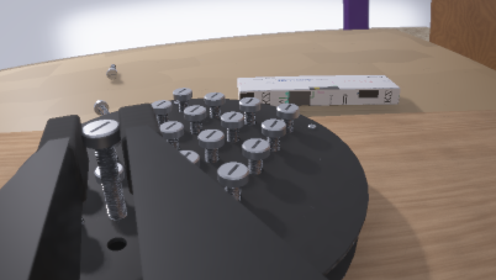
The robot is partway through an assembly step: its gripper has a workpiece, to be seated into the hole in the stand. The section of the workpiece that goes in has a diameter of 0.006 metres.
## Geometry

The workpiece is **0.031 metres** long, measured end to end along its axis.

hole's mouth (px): (116, 244)
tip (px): (118, 215)
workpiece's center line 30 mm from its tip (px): (100, 129)
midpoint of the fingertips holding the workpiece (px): (103, 136)
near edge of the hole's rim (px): (118, 250)
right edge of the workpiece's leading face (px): (127, 213)
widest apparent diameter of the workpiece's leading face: 18 px
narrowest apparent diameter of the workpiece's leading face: 11 px
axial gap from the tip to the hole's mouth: 1.13 cm
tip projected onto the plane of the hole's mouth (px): (122, 241)
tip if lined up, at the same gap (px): (111, 218)

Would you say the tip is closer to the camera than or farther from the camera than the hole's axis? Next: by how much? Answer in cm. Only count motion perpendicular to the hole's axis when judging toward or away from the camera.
farther, 0.09 cm
